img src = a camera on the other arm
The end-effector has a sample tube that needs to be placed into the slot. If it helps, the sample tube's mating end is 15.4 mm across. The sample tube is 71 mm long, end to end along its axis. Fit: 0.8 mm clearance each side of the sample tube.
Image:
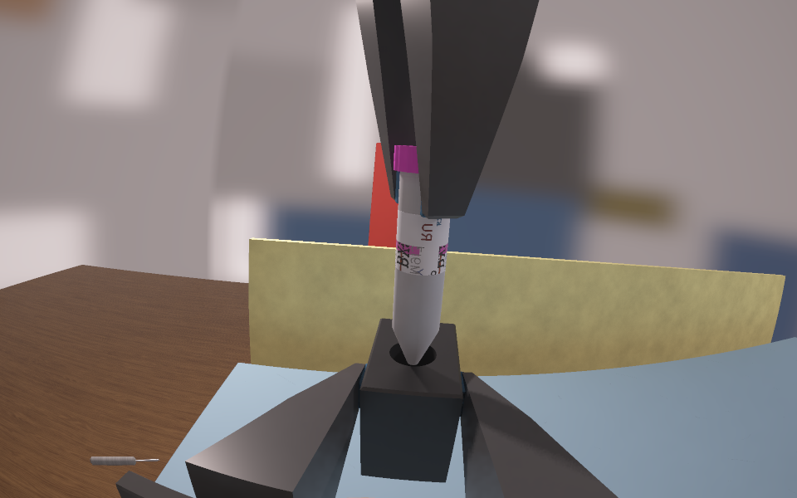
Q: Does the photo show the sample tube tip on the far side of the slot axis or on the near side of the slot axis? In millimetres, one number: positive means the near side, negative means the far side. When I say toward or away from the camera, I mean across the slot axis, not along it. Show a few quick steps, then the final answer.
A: Leading end at (412,361), slot at (413,353)
Gap along the axis ≈ 0.3 mm
Pushed straight in, it lands at (412,362)
Its miss has a component of 9.6 px to the near side
Scale that way ≈ 1.55 px/mm
Offset = 9.6 / 1.55 = 6.2 mm
Answer: 6.2

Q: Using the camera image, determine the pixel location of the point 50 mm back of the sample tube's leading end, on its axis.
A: (423,217)

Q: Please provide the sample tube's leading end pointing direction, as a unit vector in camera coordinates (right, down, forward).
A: [-0.05, 0.96, 0.29]

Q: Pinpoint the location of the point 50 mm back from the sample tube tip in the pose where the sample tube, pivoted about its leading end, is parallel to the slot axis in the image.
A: (423,217)
